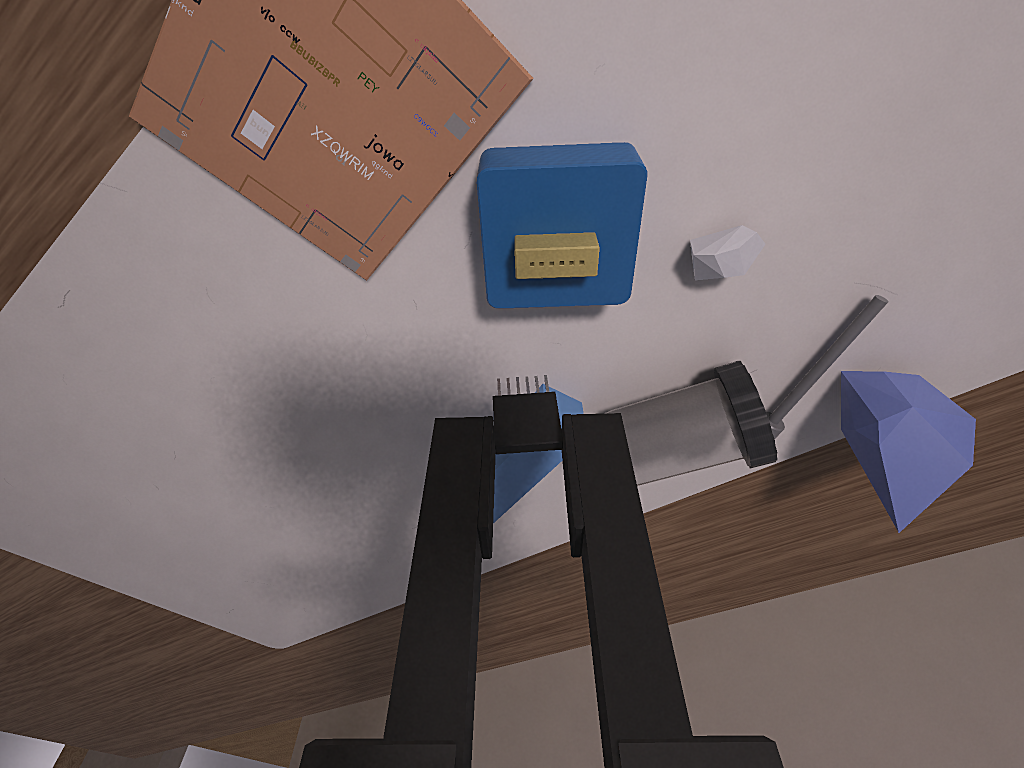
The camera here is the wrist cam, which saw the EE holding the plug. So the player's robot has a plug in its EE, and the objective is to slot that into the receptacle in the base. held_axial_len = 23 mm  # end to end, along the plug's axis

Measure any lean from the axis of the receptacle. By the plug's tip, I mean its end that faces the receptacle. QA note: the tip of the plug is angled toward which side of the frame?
Left

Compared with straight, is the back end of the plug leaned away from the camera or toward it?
Away from the camera

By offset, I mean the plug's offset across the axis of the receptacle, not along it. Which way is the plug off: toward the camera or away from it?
Away from the camera, 26 mm.

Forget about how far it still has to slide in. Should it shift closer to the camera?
Yes

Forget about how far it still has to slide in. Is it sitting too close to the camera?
No

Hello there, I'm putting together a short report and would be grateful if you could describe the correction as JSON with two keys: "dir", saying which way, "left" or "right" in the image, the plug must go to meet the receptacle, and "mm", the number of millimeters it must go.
{"dir": "right", "mm": 11}

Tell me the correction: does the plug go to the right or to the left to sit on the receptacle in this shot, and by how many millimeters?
To the right, 11 millimeters
